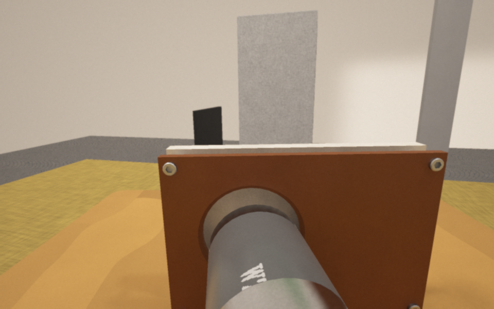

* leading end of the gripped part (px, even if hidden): [254, 245]
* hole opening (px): [251, 236]
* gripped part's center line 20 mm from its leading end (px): [261, 271]
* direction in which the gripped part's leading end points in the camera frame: [-0.11, -0.19, 0.98]
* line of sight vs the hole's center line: 30 degrees
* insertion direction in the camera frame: [-0.02, -0.23, 0.97]
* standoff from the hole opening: 4.4 mm
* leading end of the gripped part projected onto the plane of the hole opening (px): [254, 240]

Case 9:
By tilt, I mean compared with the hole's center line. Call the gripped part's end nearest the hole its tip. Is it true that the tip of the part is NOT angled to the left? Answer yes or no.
no

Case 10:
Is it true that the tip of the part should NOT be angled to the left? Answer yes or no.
yes

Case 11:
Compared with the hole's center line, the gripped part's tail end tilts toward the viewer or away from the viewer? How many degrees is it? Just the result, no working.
2 degrees toward

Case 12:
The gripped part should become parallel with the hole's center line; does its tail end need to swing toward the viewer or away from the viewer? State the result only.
away

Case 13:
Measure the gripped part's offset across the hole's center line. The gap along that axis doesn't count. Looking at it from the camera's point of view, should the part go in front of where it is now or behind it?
front

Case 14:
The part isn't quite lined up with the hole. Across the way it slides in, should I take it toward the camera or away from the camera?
toward
